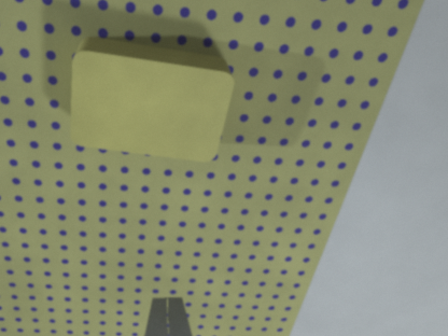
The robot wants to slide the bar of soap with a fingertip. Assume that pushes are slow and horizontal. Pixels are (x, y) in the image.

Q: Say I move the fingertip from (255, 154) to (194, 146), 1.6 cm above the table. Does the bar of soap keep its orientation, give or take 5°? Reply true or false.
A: false
